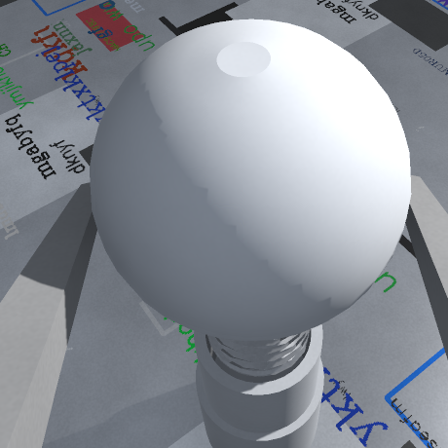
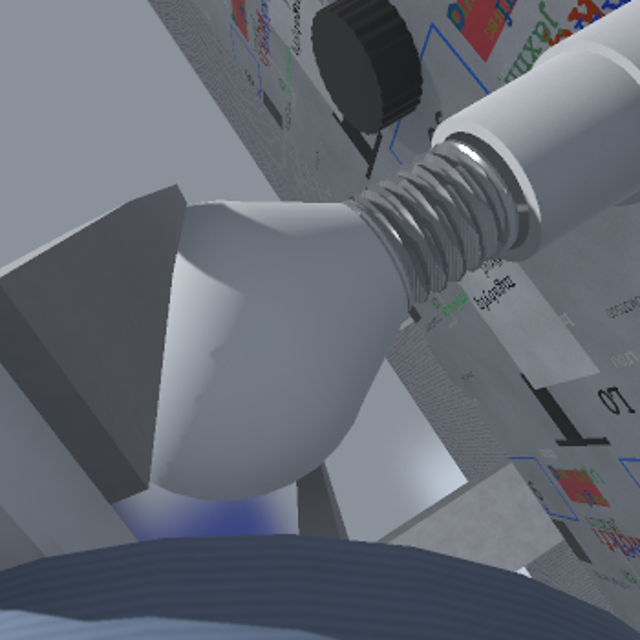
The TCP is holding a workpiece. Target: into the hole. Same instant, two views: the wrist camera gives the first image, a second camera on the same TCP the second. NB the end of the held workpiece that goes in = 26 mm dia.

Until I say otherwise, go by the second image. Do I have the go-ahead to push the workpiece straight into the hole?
Yes. It's lined up and straight, so guide it straight in.
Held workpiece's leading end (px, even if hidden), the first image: (258, 328)
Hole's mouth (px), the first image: (258, 330)
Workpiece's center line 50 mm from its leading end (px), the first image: (252, 208)
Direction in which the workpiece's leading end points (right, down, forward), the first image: [0.04, 0.65, 0.76]
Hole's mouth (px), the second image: (481, 192)
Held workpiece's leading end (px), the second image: (476, 195)
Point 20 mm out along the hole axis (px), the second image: (398, 242)
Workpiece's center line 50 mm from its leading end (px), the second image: (264, 324)
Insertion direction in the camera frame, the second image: [0.86, -0.51, 0.09]
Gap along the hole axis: 1.2 mm
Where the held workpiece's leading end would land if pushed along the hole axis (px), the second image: (481, 192)
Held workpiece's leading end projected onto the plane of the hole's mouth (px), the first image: (258, 330)
